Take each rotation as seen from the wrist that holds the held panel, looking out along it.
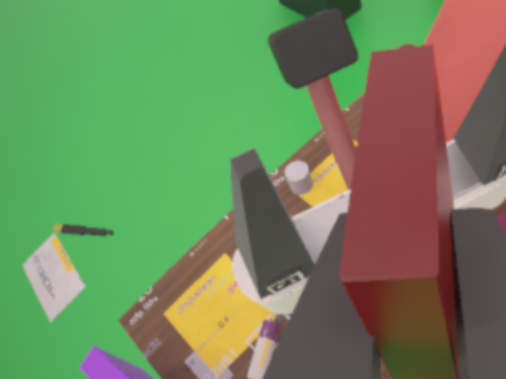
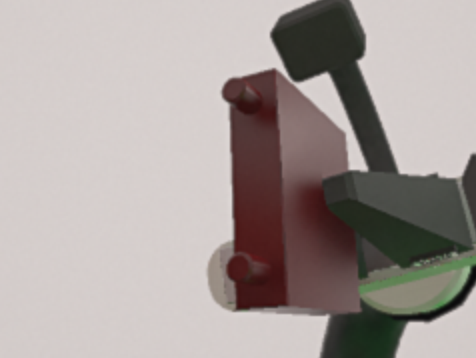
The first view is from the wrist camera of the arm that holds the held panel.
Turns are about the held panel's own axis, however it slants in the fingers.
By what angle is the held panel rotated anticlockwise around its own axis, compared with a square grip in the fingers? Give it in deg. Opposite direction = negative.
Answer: 7
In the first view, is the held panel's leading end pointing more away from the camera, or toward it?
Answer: Away
